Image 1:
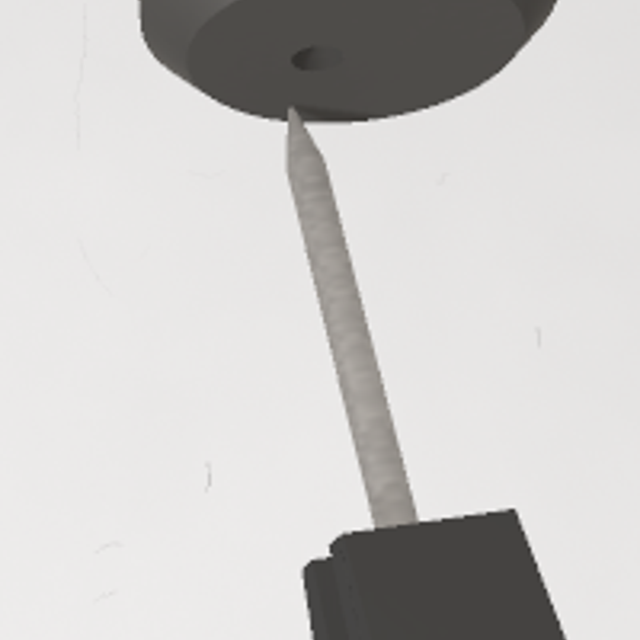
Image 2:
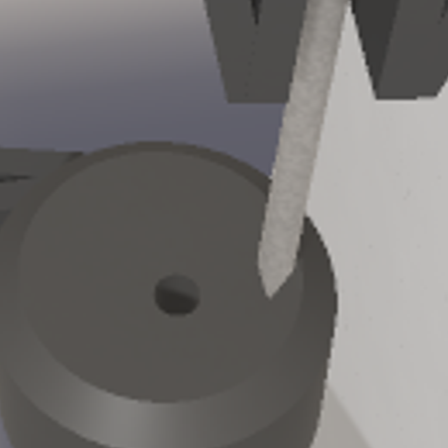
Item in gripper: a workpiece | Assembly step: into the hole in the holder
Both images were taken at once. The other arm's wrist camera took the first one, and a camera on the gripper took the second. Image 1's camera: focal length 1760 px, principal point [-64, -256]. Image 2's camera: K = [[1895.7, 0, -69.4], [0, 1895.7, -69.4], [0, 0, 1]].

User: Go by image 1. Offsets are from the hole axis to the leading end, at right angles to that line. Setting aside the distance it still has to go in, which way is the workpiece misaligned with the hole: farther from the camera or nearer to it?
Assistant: Farther

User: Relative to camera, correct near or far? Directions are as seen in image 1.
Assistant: Near

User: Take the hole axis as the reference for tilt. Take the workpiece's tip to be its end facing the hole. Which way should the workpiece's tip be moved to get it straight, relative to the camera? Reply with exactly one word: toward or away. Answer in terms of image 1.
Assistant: away

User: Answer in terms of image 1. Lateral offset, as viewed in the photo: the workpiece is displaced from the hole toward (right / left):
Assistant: Left

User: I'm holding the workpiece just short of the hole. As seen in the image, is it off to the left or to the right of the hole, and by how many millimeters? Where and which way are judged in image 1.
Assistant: To the left, 2.0 mm

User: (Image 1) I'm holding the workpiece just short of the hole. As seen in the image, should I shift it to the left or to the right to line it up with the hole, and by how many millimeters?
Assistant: To the right, 2.0 mm

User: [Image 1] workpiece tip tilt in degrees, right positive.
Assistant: -6

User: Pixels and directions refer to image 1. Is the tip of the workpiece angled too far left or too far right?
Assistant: Too far left
